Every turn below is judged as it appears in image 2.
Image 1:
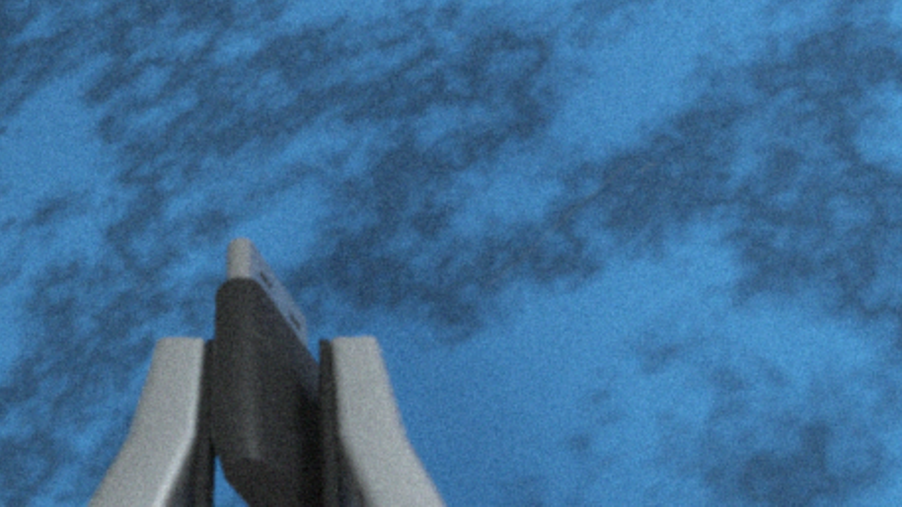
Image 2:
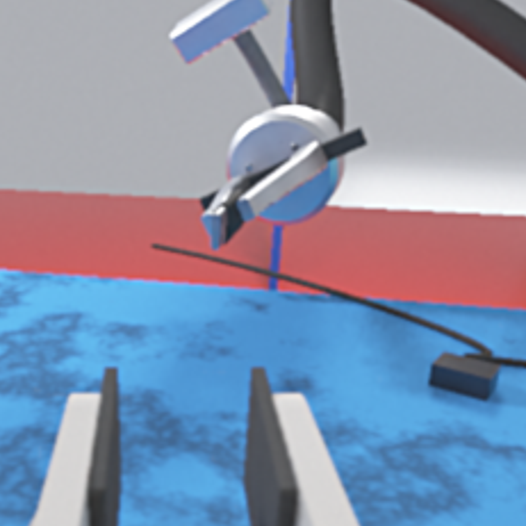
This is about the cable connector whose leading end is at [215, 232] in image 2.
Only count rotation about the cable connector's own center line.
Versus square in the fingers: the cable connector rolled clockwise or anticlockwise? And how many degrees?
28 deg clockwise

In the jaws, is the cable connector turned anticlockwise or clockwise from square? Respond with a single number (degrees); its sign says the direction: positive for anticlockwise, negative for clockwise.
-28
